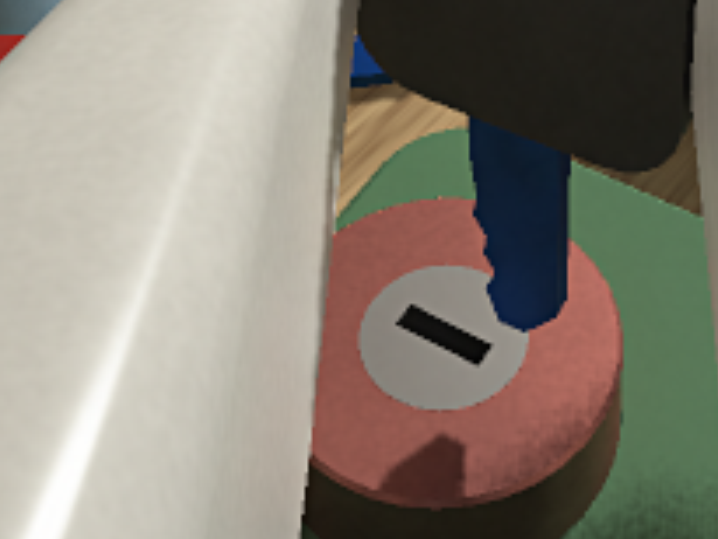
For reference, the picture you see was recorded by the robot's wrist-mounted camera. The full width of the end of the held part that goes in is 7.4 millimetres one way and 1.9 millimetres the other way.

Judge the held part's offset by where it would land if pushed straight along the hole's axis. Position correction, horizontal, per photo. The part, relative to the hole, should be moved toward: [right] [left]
Left
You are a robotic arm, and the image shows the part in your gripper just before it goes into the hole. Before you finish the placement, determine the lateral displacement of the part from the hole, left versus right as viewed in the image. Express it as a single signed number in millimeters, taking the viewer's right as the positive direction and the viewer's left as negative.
+5.7 mm
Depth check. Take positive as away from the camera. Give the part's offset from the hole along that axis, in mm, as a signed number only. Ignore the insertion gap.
-3.4
